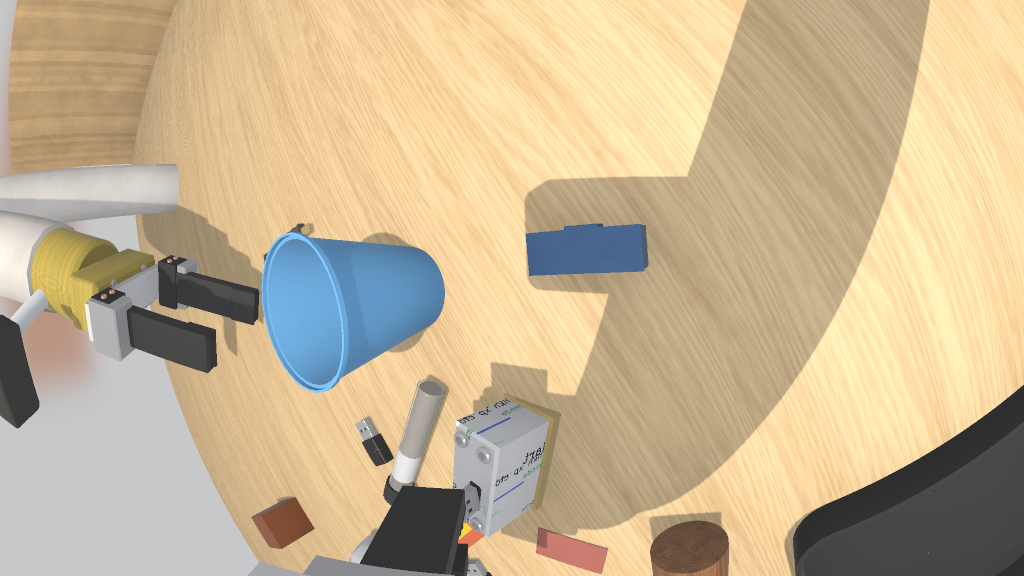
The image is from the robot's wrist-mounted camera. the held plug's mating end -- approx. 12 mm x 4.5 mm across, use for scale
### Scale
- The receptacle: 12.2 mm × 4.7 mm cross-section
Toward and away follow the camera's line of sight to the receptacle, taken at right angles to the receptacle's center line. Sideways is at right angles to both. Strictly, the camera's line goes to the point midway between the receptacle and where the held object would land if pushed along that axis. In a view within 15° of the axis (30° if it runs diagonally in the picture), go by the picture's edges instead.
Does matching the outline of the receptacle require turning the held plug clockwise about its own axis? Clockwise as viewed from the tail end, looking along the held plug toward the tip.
yes

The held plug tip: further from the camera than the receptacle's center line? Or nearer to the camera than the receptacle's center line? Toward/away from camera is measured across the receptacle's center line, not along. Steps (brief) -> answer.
Tip at (475, 495), receptacle at (474, 496)
Gap along the axis ≈ 1.2 mm
Pushed straight in, it lands at (477, 494)
Its miss has a component of 3.1 px nearer to the camera
Scale that way ≈ 1.3 px/mm
Offset = 3.1 / 1.3 = 2.4 mm
Answer: nearer

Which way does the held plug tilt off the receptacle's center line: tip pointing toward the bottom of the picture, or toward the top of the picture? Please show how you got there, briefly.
Tip at (475, 495)
10 mm back along its center line: (457, 510)
If it were straight, that would be at (456, 506)
The difference has a component of 3.7 px toward the bottom of the picture
At about 2.52 px/mm, that's 3.7 / 2.52 = 1.5 mm
Its tail end leans asin(1.5 / 10) = 9° that way, so its tip points toward the top of the picture
Answer: up
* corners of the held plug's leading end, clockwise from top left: (468, 483), (476, 488), (481, 507), (473, 503)
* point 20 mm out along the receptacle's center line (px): (436, 517)
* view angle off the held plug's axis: 64 deg
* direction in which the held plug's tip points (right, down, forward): [0.62, -0.28, 0.73]
